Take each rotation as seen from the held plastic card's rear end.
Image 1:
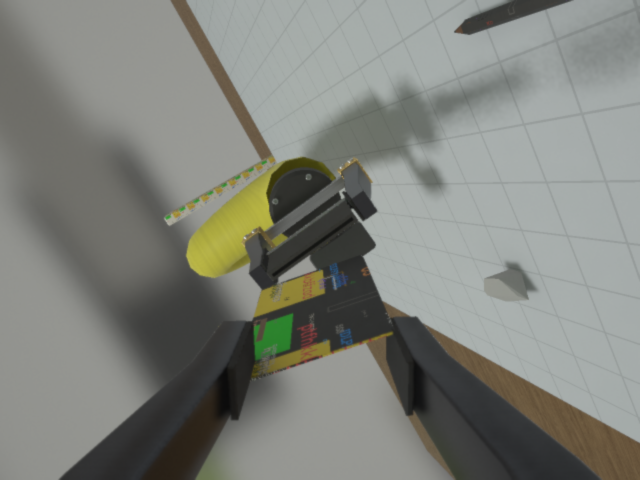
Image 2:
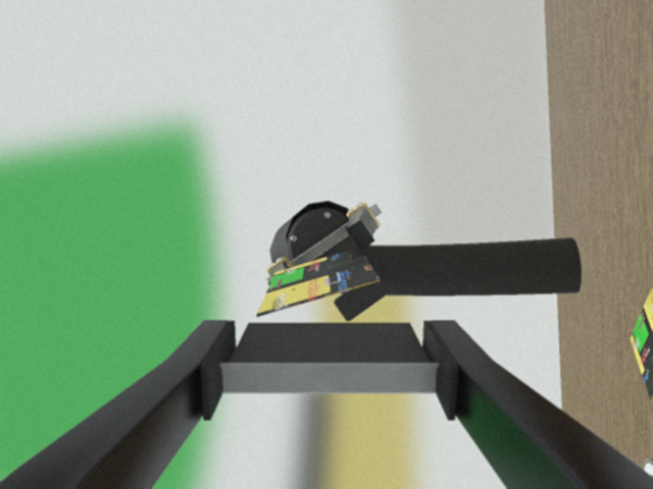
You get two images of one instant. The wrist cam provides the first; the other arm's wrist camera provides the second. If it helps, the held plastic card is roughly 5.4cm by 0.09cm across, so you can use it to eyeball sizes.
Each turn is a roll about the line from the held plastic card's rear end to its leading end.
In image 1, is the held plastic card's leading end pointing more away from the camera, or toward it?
Away
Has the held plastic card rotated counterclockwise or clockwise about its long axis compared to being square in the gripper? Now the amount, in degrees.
18° counterclockwise
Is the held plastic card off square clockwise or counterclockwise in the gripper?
Counterclockwise
